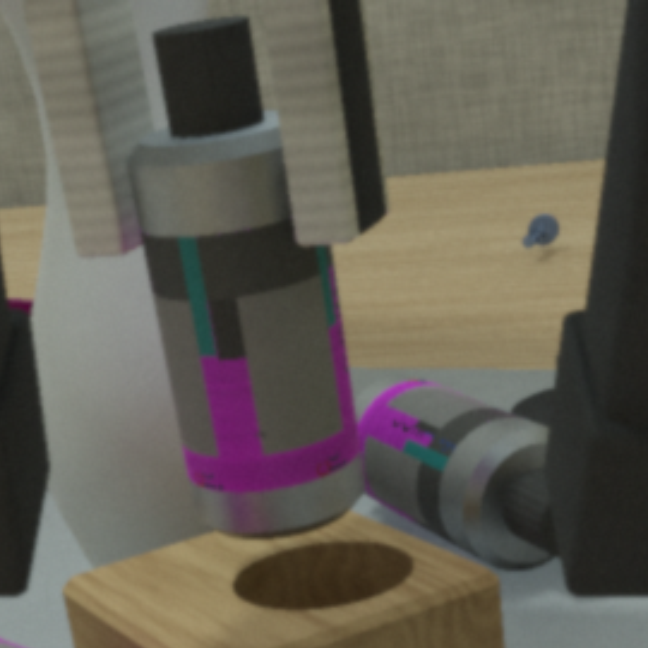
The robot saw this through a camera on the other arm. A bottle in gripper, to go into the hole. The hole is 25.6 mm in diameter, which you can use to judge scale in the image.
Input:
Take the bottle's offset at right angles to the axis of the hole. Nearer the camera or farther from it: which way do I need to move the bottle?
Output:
Nearer the camera.

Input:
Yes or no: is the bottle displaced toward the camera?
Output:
No

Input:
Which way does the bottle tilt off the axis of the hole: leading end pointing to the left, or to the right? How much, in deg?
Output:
Right, 1°

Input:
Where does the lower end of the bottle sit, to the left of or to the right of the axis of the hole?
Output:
Left

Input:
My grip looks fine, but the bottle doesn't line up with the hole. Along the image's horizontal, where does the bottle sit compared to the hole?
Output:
To the left of it.

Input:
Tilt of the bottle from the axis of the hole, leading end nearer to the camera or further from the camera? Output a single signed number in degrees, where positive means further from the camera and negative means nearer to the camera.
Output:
3

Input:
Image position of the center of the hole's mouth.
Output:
(322, 574)

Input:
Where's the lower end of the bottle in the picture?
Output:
(282, 511)

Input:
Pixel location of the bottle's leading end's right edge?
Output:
(352, 499)

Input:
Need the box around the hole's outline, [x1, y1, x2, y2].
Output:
[232, 540, 414, 610]

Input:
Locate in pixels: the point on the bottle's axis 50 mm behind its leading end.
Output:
(219, 141)

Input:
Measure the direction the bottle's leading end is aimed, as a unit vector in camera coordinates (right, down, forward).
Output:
[0.15, 0.87, 0.48]

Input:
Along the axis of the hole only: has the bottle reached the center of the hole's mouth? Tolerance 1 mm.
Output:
No

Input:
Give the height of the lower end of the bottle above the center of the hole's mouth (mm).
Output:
8.2 mm

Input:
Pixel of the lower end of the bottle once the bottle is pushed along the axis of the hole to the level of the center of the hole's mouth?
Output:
(290, 565)

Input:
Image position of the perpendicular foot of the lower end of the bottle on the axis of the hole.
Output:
(315, 518)

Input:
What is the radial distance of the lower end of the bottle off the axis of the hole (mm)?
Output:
6.8 mm
